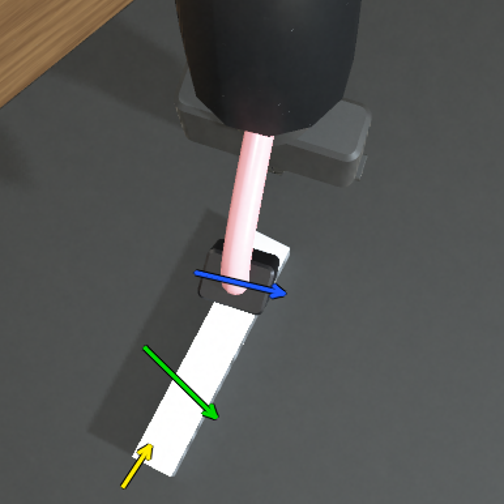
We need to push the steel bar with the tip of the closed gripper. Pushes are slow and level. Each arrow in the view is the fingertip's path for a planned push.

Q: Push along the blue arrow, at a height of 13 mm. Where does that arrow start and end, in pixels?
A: From (196, 272) to (283, 293)

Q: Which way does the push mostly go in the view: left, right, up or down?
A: right

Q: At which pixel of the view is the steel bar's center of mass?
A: (213, 352)

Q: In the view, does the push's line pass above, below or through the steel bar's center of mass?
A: Above it

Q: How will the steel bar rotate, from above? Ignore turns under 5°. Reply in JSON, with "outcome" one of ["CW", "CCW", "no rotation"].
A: {"outcome": "CW"}
